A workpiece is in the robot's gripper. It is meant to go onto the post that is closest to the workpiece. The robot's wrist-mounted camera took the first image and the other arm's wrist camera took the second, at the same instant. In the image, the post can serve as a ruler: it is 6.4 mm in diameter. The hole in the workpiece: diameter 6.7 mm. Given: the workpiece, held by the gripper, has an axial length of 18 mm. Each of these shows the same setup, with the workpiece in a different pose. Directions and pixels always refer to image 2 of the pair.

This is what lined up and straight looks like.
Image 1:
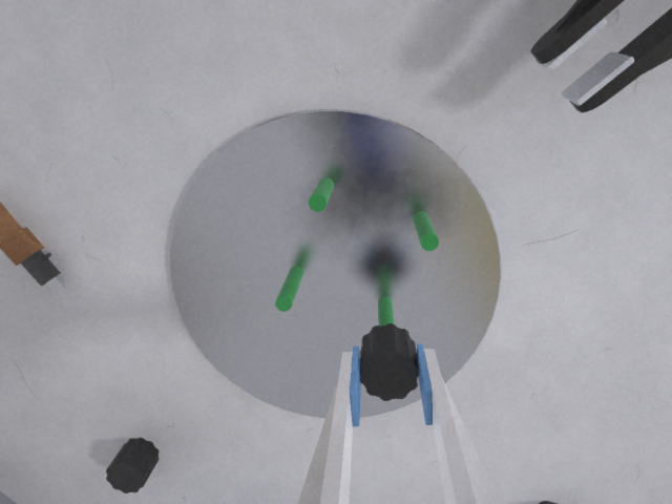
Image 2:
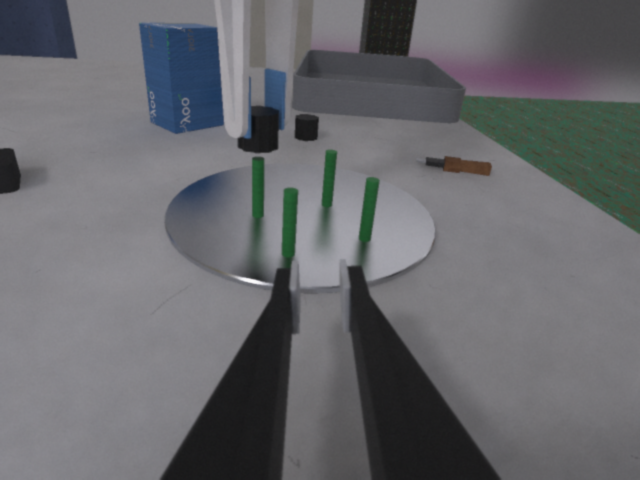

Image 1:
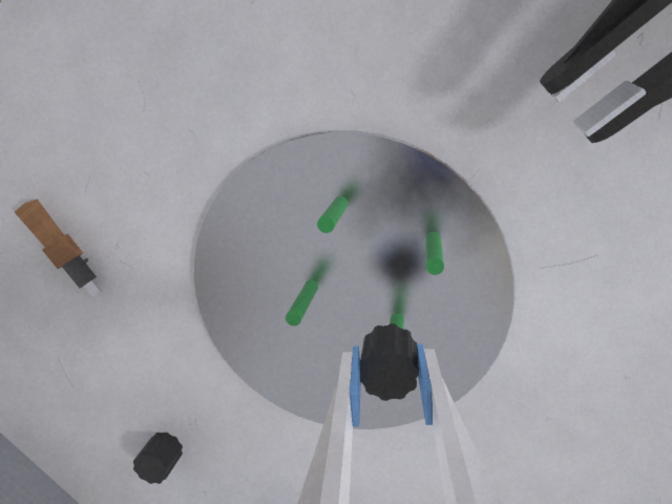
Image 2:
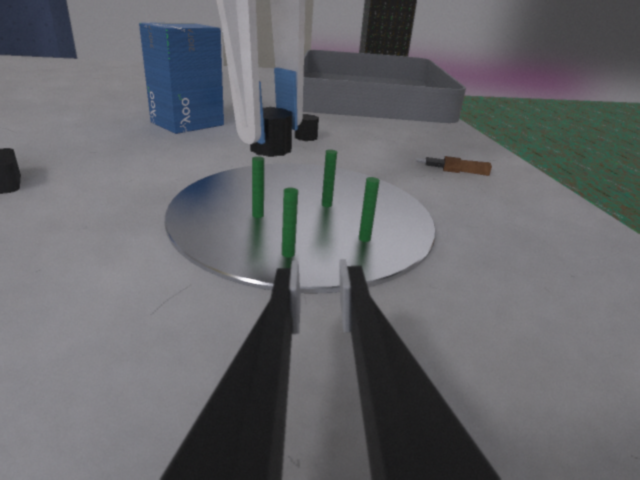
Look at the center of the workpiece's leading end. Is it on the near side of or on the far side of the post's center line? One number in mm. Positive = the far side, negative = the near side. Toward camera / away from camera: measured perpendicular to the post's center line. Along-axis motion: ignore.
-6.1
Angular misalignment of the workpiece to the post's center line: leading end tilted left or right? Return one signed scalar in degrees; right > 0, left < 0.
+1
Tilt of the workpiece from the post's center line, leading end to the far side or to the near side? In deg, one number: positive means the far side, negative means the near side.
+2
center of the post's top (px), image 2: [258, 158]
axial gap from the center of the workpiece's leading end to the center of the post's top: 7.1 mm
